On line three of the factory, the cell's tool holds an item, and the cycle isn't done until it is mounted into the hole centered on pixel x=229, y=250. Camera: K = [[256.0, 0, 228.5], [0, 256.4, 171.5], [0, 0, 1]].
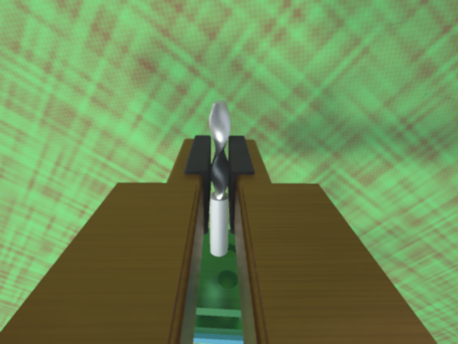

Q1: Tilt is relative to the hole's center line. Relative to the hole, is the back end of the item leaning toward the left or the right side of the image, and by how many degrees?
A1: Toward the left side, 3 degrees
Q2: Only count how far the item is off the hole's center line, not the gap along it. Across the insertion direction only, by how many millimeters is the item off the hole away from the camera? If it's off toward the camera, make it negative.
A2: -10.7 mm
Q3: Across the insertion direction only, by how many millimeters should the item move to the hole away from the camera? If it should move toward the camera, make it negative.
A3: +10.7 mm
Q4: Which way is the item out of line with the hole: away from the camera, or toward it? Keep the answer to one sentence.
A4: It is out of line toward the camera.
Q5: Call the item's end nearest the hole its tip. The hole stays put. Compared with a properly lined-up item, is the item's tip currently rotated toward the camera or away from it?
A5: The tip is rotated 9° toward the camera.
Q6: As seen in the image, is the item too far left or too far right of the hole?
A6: Too far left
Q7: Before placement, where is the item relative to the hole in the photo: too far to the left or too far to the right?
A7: It's too far to the left.
